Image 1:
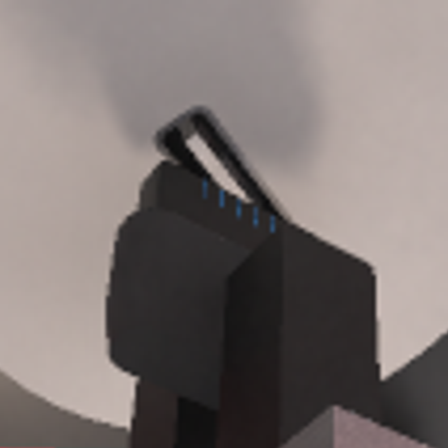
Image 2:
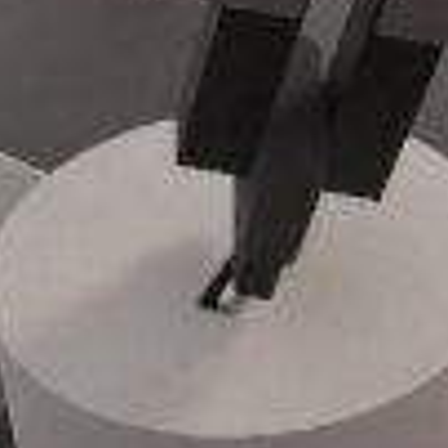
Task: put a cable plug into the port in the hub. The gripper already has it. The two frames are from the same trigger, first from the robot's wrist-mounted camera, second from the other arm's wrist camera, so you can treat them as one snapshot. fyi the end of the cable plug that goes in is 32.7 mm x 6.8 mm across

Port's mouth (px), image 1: x=242, y=203
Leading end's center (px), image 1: x=251, y=223
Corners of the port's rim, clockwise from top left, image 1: x=157, y=138, x=200, y=108, x=316, y=260, x=278, y=285
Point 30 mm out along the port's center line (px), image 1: x=299, y=329
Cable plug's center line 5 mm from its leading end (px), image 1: x=250, y=248
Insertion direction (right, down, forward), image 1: [-0.29, -0.62, 0.73]
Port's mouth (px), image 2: x=253, y=254
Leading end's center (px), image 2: x=251, y=230
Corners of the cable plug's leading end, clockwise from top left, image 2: x=232, y=163, x=268, y=170, x=271, y=302, x=232, y=295
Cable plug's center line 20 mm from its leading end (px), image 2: x=280, y=148
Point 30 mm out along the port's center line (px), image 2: x=242, y=113
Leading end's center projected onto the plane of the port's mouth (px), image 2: x=253, y=254
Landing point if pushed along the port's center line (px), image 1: x=242, y=203

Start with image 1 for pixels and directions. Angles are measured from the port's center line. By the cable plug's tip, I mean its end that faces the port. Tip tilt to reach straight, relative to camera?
5° away from the camera.

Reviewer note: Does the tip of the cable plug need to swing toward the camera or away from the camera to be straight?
The tip needs to swing 5° away from the camera.

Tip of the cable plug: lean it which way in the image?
Left

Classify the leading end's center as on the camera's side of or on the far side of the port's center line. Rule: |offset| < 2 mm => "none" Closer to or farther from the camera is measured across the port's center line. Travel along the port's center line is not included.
none

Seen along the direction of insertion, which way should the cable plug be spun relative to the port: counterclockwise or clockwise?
It should be spun clockwise.

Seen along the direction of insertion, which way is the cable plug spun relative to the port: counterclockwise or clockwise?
It's spun counterclockwise.

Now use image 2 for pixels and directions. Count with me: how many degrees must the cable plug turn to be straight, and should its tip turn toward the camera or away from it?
9 degrees, toward the camera.
